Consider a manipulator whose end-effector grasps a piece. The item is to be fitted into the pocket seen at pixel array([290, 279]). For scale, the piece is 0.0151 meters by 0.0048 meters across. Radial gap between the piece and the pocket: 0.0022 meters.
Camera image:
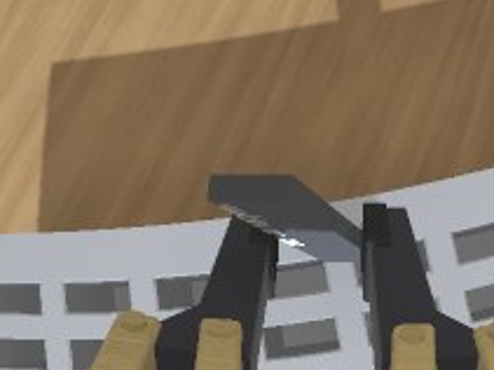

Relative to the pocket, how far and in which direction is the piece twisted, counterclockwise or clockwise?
It's twisted 11° clockwise.
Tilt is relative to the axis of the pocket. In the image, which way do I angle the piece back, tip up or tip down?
Tip up
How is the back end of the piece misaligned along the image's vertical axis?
Tilted up
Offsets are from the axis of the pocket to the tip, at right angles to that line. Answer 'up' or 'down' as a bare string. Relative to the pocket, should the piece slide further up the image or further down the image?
down
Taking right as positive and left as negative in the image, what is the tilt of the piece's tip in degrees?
12°
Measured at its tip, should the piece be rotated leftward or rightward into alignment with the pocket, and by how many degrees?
Leftward, 12°
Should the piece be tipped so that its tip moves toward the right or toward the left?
Its tip should move toward the left.
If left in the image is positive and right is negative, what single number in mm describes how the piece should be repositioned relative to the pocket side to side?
+17 mm
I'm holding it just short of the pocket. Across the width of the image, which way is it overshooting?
To the right.
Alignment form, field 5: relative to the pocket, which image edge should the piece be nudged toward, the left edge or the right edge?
Left edge
